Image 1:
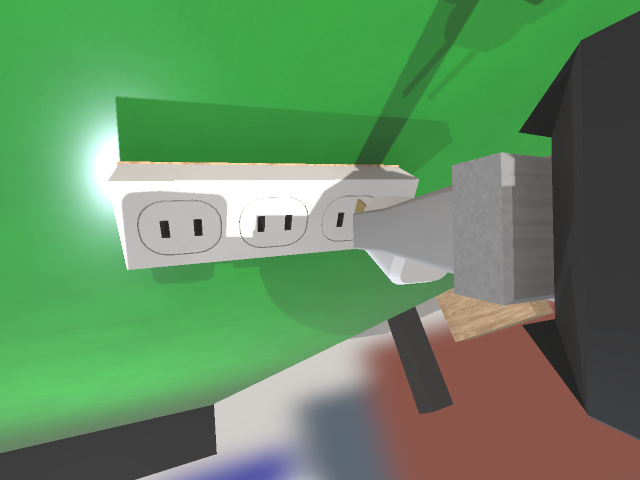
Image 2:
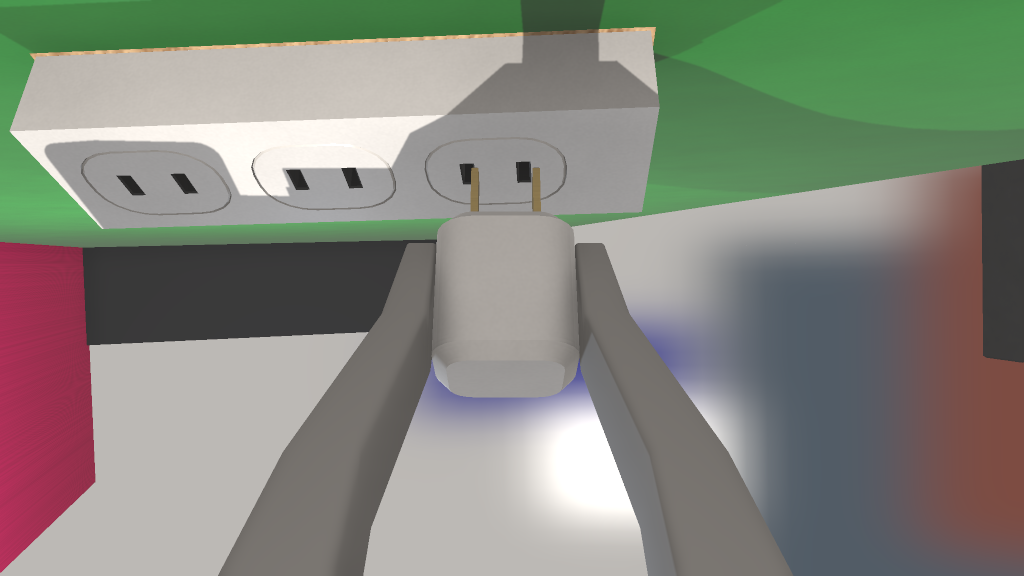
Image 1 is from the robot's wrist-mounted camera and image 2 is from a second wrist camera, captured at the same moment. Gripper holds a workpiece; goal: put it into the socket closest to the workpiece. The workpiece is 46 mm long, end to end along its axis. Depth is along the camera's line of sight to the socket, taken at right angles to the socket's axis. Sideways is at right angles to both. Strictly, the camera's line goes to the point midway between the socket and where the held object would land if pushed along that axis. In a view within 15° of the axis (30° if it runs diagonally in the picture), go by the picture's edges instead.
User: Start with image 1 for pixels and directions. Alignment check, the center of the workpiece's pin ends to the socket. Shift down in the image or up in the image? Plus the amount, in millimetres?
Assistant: Down, 10.6 mm
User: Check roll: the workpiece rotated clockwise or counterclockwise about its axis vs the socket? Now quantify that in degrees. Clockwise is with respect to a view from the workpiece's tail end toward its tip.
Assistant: Clockwise, 3.3 degrees
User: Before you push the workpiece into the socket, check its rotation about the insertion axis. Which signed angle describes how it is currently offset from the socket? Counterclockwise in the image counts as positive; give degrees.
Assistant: -3.3°
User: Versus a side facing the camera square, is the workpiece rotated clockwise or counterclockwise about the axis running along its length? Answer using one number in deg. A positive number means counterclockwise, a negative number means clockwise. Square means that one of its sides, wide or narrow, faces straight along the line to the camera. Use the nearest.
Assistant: 33.9
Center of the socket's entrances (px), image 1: (351, 219)
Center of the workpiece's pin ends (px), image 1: (369, 205)
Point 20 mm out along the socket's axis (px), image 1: (370, 238)
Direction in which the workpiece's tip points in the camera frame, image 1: [-0.33, -0.48, 0.82]
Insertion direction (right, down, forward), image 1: [-0.33, -0.48, 0.82]
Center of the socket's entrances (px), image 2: (496, 173)
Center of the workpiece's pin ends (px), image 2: (505, 175)
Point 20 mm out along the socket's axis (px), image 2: (495, 249)
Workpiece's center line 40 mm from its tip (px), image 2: (505, 350)
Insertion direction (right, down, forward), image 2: [0.00, -0.89, 0.46]
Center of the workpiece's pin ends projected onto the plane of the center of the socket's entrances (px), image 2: (505, 141)
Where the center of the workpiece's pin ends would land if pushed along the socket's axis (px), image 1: (360, 198)
